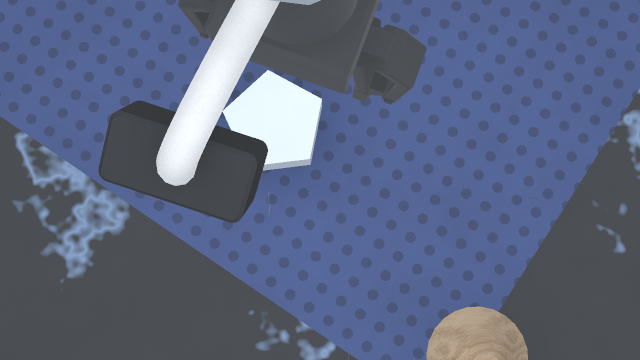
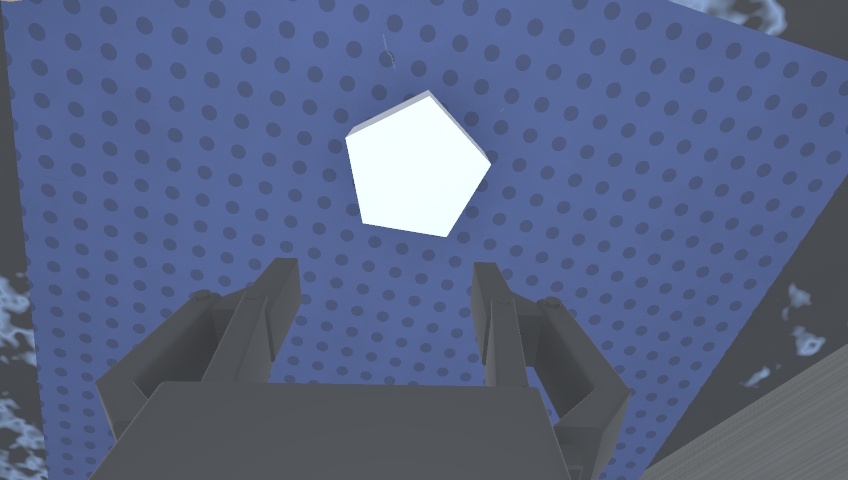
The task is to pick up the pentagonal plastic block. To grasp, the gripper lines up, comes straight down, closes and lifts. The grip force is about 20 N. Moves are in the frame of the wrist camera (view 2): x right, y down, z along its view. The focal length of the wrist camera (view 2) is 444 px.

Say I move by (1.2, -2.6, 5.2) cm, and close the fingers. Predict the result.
It's held firmly, and lifts cleanly.

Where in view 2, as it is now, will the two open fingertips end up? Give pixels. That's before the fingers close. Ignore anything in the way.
(354, 217) and (485, 220)

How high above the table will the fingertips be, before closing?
0.6 cm

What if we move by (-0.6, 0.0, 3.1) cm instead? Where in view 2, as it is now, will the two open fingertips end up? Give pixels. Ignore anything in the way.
(305, 274) and (450, 277)

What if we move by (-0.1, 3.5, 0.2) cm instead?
(298, 373) and (469, 376)

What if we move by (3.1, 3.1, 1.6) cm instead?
(386, 353) and (542, 356)

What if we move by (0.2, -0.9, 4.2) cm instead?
(328, 253) and (465, 256)

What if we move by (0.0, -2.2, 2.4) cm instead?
(315, 224) and (465, 228)

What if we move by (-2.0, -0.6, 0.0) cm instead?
(246, 264) and (419, 268)
